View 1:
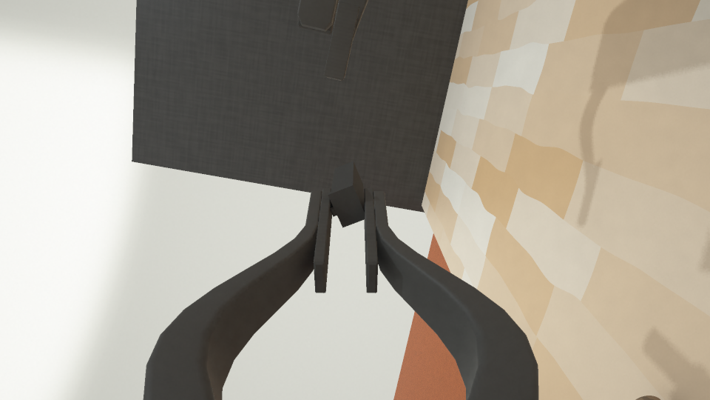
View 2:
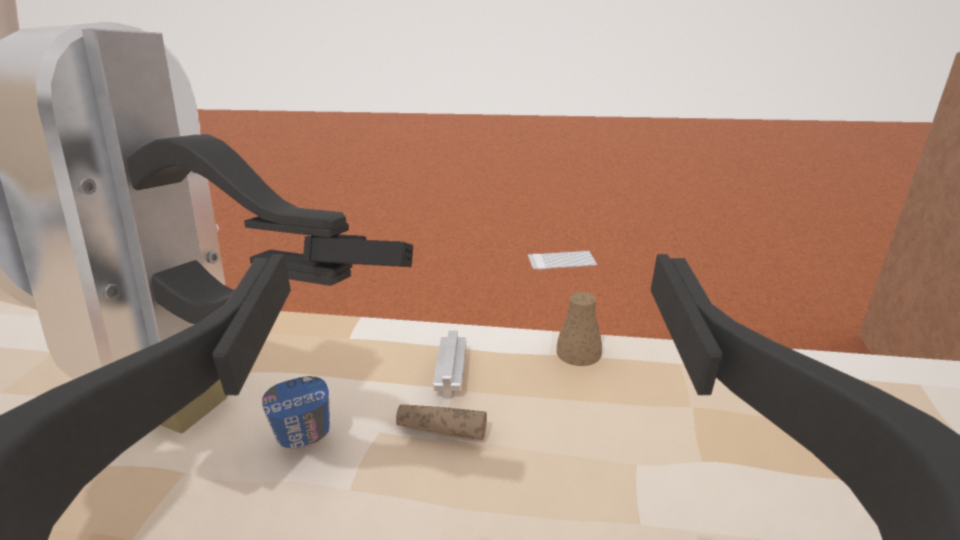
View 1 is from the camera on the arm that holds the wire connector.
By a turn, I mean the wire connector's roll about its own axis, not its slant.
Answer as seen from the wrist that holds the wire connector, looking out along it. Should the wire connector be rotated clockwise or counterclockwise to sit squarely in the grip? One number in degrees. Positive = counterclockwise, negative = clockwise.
-22
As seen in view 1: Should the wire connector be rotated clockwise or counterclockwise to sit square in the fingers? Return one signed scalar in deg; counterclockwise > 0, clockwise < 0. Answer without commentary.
-22
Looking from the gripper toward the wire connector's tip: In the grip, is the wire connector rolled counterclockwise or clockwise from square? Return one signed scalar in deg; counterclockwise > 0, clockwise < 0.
22
